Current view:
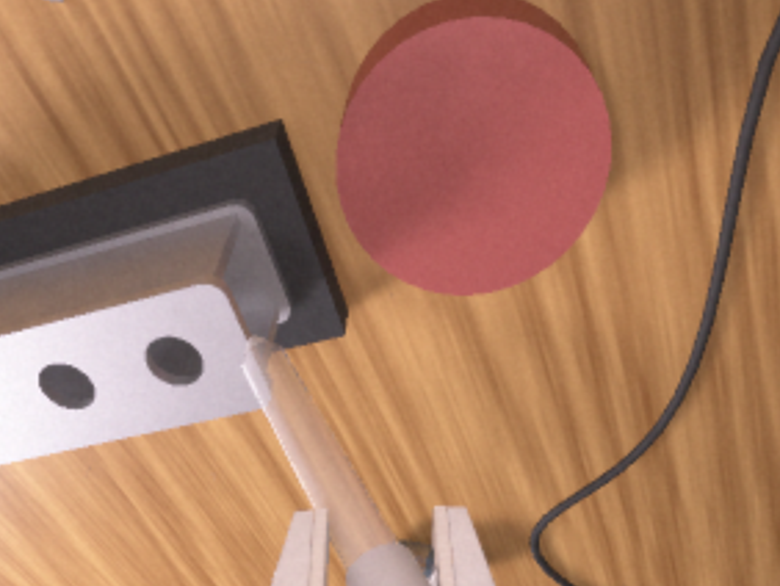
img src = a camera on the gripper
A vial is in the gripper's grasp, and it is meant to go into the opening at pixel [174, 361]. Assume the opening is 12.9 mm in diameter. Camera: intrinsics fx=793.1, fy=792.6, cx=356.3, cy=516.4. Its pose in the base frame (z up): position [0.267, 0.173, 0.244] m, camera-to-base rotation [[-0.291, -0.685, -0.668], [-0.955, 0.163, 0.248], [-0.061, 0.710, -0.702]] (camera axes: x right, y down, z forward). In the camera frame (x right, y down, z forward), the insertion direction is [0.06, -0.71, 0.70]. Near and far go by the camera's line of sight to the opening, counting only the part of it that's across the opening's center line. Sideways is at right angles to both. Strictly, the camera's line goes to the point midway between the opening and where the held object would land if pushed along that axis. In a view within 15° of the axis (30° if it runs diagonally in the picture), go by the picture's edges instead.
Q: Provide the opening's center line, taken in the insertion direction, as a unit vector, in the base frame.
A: [0.00, 0.00, -1.00]

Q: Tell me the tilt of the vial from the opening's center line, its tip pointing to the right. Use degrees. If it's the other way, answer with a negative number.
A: -23

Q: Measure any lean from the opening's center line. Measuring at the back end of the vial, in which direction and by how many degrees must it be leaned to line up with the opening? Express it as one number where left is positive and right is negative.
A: +23°

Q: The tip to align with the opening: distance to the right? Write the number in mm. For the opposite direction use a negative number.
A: -14.1

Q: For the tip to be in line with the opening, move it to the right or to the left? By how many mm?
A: left, 14.1 mm

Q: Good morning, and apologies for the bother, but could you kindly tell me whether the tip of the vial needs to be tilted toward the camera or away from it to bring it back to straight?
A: Toward

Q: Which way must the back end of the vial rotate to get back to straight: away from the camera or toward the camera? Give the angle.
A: Away from the camera, 10°

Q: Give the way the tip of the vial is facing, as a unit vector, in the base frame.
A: [0.12, 0.41, -0.91]

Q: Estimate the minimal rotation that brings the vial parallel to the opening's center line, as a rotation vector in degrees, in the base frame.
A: [-24, 7, 0]

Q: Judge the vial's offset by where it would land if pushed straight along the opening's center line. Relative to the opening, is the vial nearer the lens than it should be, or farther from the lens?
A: Nearer
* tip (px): (253, 340)
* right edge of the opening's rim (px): (202, 372)
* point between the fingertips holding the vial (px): (380, 520)
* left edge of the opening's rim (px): (145, 351)
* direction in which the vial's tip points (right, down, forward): [-0.37, -0.66, 0.66]
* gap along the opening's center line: 2.3 mm
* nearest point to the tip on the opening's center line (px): (172, 367)
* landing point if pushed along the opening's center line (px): (254, 334)
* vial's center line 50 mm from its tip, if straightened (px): (206, 510)
